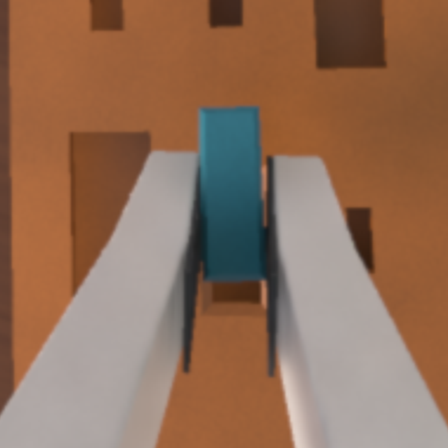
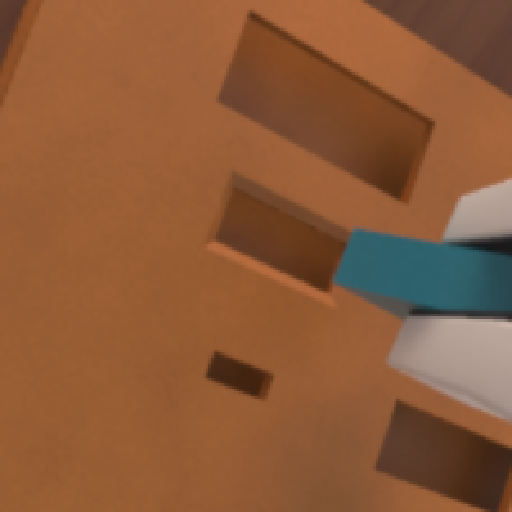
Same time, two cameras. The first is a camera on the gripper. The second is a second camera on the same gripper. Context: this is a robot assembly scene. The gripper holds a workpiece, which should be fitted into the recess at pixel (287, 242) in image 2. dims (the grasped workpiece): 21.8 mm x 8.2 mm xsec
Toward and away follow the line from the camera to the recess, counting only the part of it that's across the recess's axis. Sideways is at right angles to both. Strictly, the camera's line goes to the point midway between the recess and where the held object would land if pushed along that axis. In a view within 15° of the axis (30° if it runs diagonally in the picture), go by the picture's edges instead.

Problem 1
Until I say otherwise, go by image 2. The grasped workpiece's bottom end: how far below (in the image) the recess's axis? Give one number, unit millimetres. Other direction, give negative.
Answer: 6
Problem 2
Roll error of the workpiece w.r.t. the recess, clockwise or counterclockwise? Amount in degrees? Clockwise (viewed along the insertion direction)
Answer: 1° counterclockwise
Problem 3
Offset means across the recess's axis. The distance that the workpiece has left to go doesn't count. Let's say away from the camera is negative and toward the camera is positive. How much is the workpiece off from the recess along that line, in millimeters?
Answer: -9 mm
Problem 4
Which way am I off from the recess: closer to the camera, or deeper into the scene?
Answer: Deeper into the scene.
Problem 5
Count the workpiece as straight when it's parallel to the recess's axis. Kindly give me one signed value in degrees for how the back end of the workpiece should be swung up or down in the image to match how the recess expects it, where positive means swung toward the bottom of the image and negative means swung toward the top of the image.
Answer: -10°
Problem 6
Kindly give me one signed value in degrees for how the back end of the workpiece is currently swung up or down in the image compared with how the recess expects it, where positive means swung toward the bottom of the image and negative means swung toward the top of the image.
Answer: +10°
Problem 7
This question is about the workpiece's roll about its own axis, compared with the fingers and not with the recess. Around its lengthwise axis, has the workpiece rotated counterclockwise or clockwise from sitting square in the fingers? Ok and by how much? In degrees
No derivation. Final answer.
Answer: 4° counterclockwise
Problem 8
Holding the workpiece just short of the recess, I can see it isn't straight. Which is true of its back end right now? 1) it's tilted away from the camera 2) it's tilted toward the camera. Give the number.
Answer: 1
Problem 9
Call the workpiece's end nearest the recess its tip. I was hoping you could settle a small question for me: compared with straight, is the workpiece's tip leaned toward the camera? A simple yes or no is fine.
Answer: Yes
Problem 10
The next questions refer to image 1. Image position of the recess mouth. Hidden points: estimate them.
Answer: [233, 240]
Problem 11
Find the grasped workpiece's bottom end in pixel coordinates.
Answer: [236, 198]
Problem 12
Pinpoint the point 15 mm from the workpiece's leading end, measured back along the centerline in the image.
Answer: [234, 194]
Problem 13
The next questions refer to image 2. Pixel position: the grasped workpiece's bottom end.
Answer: [384, 280]
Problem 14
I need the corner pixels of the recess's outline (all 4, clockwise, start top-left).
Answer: [237, 186], [351, 243], [334, 295], [217, 240]
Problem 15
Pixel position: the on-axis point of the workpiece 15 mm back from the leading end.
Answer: [468, 299]
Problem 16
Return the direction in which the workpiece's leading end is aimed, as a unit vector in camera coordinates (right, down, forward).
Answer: [-0.62, -0.22, 0.76]
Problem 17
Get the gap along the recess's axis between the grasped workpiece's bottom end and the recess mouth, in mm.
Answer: 13
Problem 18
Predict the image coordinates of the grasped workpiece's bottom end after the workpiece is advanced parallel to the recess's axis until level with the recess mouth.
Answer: [334, 279]
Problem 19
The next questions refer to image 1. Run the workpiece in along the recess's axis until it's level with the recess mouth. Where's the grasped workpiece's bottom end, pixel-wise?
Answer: [243, 180]
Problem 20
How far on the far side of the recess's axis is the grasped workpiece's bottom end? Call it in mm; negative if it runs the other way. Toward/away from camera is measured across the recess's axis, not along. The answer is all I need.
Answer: -10
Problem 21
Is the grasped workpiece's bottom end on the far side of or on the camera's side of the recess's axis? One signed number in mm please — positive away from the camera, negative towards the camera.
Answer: -10
